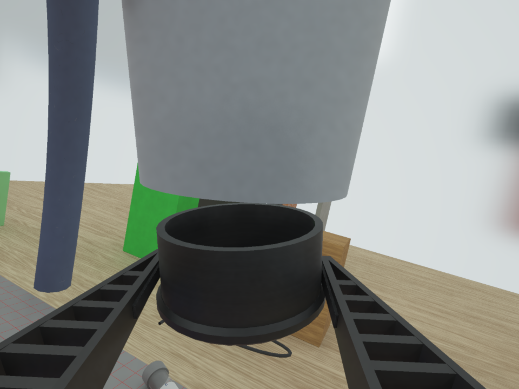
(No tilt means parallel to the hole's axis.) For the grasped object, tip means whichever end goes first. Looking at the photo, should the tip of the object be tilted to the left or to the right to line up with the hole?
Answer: To the right.
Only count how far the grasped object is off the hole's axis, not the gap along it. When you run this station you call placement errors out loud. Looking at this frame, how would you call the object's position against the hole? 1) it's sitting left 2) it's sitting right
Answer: 2
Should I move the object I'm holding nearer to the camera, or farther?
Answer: I should move it farther.
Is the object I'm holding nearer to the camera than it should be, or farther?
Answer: It's nearer than it should be.
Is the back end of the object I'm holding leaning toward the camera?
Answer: No.
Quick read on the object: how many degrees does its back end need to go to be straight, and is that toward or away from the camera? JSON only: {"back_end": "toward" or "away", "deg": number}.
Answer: {"back_end": "toward", "deg": 2}
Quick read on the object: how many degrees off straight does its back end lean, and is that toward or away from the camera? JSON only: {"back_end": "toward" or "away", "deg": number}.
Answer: {"back_end": "away", "deg": 2}
